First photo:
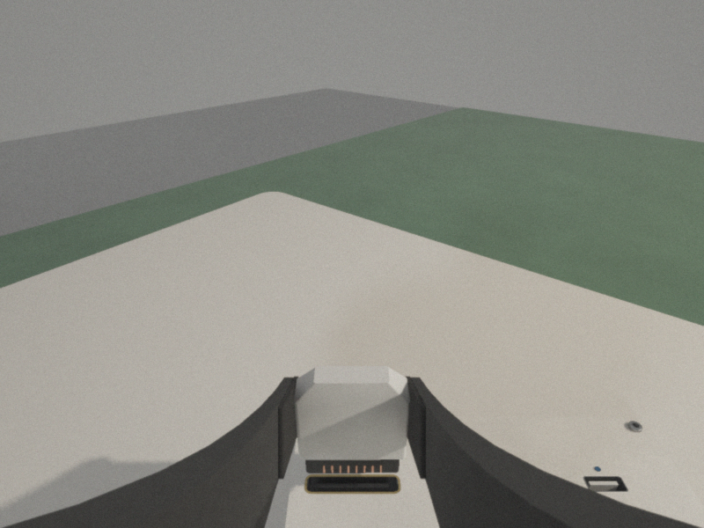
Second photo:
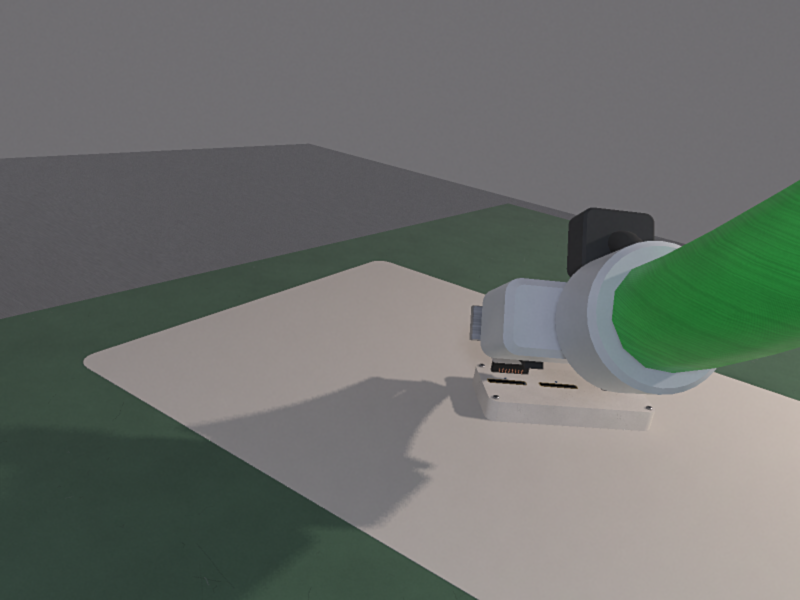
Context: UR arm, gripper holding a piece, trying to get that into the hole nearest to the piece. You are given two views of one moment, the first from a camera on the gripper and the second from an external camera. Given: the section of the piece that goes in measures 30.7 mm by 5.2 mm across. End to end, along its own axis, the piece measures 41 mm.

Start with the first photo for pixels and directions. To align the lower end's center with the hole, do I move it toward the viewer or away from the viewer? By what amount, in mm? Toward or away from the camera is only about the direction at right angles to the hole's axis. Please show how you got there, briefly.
The first photo: lower end at x=352, y=466, hole at x=352, y=484
The second photo: lower end at x=509, y=372, hole at x=507, y=381
Let g be the gap along the axis, d the offset away from the first photo's camera, and s the offset to the right in the first photo
s ≈ 0.0 mm
In the first photo it looks 5.1 mm out along the axis: 0.58 g + 0.81 d = 5.1
In the second photo it looks 8.0 mm out along the axis: 0.89 g + 0.42 d + 0.15 s = 8.0
Solving: g = 9.1 mm, d = -0.2 mm
Answer: away, 0.2 mm
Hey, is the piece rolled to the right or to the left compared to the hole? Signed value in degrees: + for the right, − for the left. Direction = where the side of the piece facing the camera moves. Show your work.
Across its lower end, its midline runs from x=306, y=467 to x=398, y=466
Matched to the hole, that would run from x=306, y=467 to x=398, y=466
So it's rolled about 0°
Answer: 0
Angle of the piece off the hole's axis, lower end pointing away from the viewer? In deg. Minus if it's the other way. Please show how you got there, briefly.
If it were straight, the piece would be seen about 37° from end-on
It's seen about 37° from end-on
Its back end leans 37 - 37 = 0°
Answer: 0
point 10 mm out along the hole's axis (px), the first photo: x=352, y=464
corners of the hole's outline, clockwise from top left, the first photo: x=307, y=476, x=397, y=476, x=399, y=491, x=306, y=491
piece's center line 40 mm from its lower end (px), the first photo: x=351, y=376
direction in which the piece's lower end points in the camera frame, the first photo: [0.01, 0.87, 0.49]
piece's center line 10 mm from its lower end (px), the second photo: x=511, y=361
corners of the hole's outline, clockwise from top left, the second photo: x=487, y=378, x=524, y=381, x=526, y=385, x=489, y=382
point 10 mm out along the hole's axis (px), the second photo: x=509, y=370
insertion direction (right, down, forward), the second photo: [-0.13, 0.92, 0.38]
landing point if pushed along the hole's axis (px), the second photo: x=507, y=381
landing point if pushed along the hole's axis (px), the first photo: x=352, y=484
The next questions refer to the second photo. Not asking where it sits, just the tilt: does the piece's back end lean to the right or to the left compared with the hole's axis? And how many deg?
0 deg
